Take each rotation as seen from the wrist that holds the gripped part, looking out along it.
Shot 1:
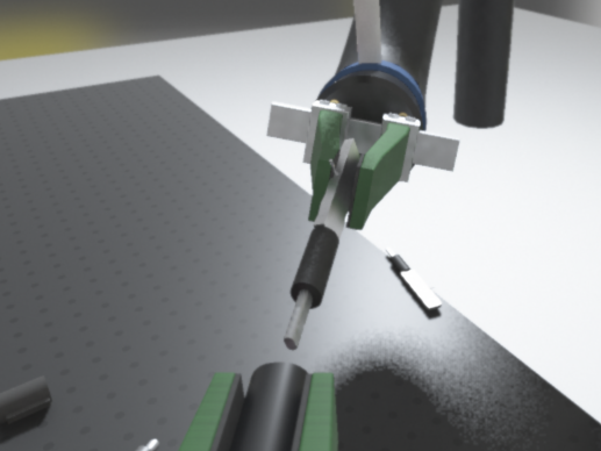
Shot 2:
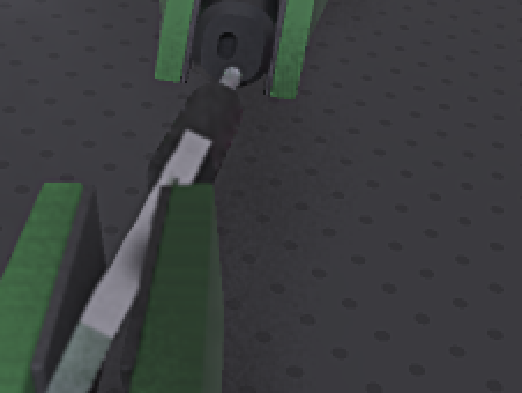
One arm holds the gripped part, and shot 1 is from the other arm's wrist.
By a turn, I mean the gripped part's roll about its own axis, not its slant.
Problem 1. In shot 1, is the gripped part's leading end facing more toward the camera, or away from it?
Toward
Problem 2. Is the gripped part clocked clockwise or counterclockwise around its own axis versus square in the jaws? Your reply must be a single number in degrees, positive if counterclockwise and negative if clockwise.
-25.4
